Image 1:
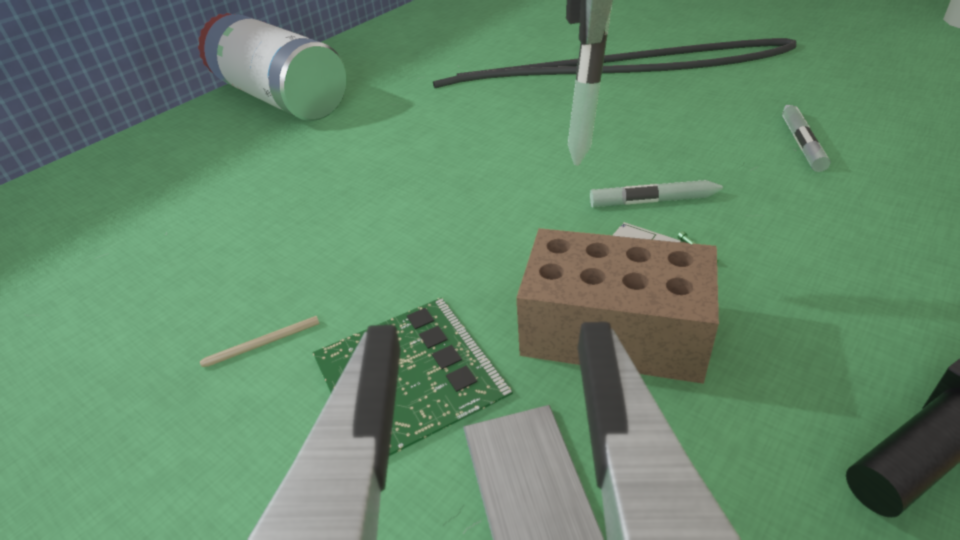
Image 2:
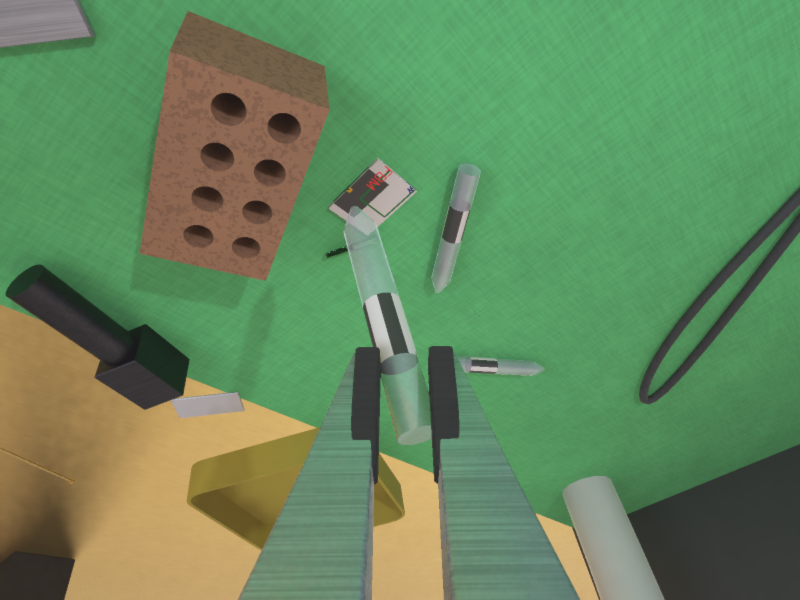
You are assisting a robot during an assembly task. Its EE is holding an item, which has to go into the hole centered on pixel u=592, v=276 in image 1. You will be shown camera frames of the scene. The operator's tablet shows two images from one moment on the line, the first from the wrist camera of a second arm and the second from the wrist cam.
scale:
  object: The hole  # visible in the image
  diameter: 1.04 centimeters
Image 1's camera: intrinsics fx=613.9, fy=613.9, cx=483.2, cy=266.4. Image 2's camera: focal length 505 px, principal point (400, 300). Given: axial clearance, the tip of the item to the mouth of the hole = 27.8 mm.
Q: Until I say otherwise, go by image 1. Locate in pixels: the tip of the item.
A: (576, 164)

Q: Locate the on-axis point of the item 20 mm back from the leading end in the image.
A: (582, 119)

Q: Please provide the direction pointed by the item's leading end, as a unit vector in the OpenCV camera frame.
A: [-0.04, 0.83, 0.55]

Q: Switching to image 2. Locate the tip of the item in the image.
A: (354, 209)

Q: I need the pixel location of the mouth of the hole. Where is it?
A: (217, 157)

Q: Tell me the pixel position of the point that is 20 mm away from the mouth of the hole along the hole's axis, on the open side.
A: (210, 191)

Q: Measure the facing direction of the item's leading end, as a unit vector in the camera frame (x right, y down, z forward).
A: [-0.25, -0.78, 0.57]

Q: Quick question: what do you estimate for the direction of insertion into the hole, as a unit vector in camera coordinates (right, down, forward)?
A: [-0.15, -0.71, 0.69]

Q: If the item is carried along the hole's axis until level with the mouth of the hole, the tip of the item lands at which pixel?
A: (347, 161)

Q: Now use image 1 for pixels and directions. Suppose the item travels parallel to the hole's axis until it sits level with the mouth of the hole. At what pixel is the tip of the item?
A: (575, 216)

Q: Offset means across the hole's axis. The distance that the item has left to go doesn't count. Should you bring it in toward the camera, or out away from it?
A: In toward the camera

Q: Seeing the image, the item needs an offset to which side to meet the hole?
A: The right

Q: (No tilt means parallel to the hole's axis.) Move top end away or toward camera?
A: toward

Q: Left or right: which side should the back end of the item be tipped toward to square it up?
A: Left

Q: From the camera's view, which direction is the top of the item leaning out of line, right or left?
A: Right
